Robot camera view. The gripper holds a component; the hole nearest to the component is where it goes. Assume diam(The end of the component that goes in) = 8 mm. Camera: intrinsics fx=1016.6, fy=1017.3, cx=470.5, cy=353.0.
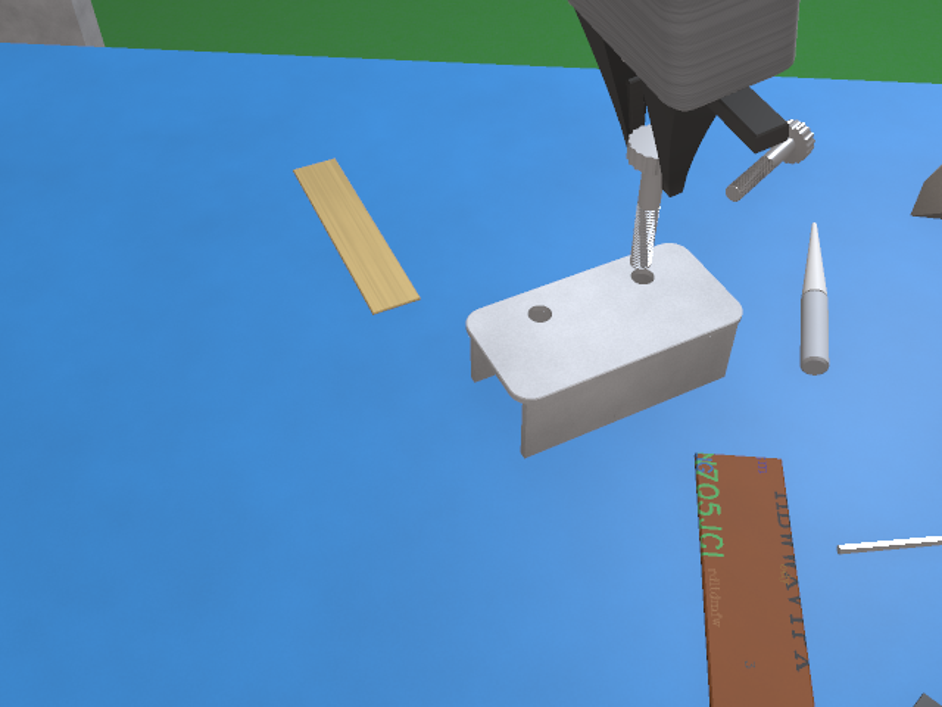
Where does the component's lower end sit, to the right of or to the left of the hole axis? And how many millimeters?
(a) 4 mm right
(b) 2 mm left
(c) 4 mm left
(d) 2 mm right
b

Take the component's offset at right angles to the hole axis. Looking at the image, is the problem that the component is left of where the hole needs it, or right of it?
It's left of it.

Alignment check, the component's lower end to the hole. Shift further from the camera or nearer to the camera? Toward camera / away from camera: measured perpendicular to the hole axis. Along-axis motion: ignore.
Nearer

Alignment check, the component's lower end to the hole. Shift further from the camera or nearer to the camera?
Nearer

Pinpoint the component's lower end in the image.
(640, 263)

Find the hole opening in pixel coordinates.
(642, 276)

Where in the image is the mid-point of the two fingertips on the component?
(653, 170)

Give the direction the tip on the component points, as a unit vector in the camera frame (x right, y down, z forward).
[0.01, 0.68, 0.73]

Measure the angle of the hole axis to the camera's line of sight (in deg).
48 deg

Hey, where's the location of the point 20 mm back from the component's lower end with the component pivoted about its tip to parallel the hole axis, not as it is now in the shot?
(646, 220)

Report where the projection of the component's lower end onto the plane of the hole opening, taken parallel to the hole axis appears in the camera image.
(639, 267)
